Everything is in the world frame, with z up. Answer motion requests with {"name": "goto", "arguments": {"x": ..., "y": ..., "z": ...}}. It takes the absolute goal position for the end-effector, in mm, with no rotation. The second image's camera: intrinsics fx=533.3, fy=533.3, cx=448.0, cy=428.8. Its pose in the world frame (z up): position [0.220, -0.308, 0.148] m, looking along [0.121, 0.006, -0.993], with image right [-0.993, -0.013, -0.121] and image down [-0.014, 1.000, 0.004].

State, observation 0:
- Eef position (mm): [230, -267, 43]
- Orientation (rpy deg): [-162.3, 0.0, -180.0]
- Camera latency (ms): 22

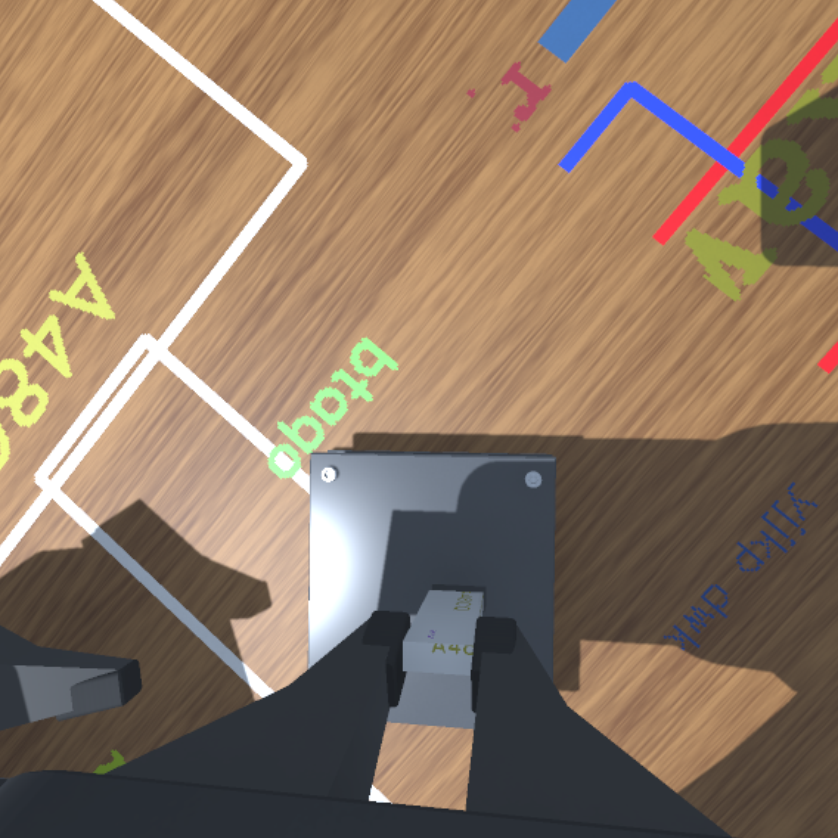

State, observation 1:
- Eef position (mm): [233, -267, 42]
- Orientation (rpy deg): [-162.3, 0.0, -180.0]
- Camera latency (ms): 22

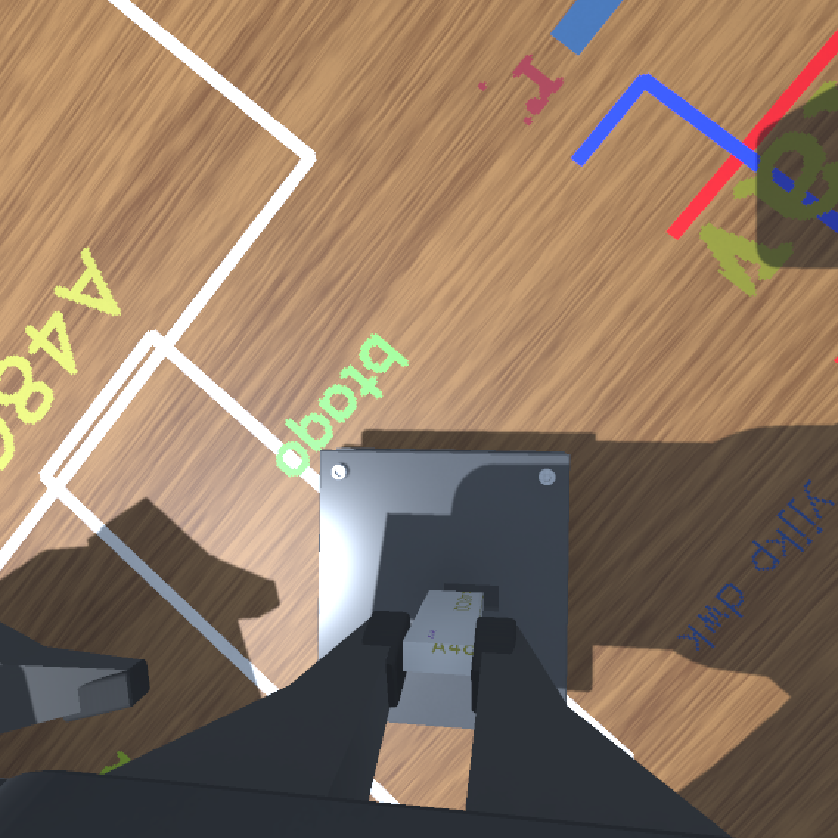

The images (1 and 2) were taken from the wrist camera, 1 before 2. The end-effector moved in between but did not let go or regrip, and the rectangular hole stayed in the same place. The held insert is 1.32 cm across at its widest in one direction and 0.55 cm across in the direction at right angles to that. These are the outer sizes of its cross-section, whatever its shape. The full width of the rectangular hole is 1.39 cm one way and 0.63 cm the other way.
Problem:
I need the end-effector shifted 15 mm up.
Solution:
{"name": "goto", "arguments": {"x": 233, "y": -267, "z": 57}}
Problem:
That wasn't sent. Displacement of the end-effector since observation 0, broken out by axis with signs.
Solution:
[3, 0, -1]
